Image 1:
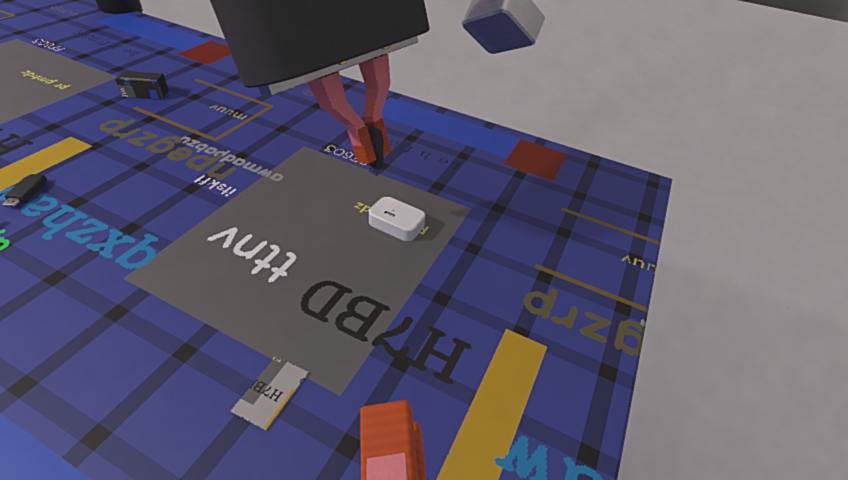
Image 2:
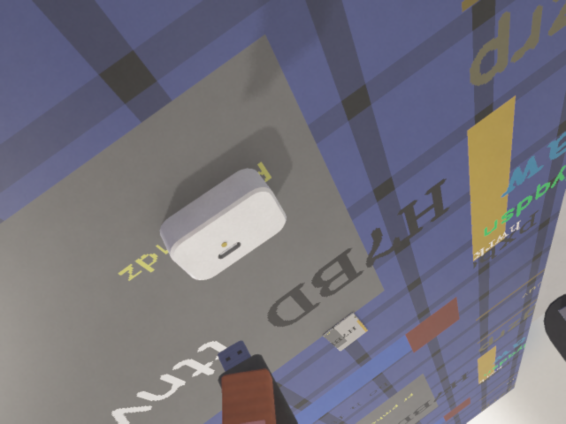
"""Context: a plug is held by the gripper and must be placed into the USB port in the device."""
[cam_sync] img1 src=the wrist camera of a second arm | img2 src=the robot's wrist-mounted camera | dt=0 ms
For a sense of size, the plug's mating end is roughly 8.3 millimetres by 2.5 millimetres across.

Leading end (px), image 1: (373, 173)
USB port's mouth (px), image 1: (389, 213)
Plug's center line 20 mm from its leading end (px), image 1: (373, 147)
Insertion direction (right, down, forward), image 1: [-0.08, 0.72, 0.69]
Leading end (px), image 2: (230, 347)
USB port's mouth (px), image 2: (229, 250)
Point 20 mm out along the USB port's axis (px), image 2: (256, 295)
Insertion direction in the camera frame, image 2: [-0.47, -0.63, 0.61]
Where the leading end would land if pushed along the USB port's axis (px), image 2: (193, 274)
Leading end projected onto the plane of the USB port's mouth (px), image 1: (373, 206)
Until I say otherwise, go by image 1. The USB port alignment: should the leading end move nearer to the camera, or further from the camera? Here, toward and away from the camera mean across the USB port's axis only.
Nearer
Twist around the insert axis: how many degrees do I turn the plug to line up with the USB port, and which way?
11°, counterclockwise
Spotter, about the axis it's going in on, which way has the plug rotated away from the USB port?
Clockwise
